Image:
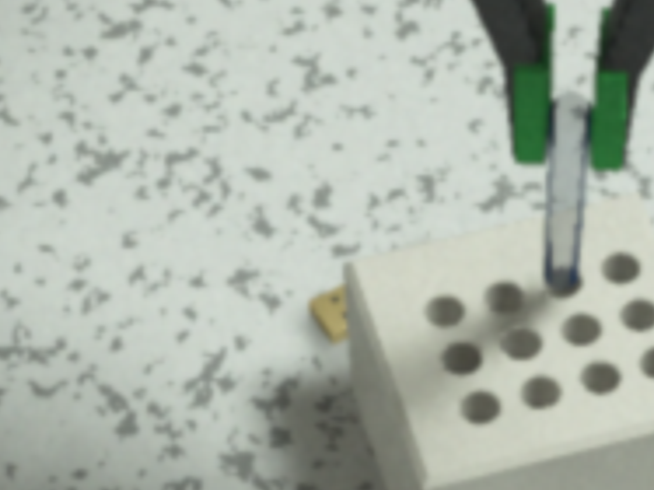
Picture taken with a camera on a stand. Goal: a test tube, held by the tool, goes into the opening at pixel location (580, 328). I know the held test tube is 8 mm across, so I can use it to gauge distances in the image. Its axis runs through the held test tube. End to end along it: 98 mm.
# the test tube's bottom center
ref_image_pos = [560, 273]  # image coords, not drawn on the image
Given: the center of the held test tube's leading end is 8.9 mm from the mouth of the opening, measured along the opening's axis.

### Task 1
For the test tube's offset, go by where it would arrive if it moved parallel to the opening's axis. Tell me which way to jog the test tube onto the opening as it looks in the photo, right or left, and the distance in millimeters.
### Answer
Right, 4.8 millimeters
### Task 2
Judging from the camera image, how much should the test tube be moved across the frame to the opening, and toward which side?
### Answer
4.8 mm toward the right
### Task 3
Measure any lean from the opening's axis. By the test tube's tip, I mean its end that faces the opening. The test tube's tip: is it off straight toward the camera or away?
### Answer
Away, by 21°.
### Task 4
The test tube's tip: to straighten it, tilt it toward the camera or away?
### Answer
Toward, by 21°.
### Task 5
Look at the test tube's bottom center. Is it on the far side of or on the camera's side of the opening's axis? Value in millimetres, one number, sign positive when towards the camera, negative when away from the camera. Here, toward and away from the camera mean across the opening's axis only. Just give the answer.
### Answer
-7.9
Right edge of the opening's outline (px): [601, 329]
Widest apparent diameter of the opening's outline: 41 px
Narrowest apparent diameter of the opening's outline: 33 px
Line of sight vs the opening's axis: 38°
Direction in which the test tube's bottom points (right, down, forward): [0.01, 0.13, 0.99]
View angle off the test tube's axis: 17°
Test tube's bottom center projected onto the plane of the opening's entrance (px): [559, 298]
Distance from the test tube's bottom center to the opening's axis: 9.2 mm
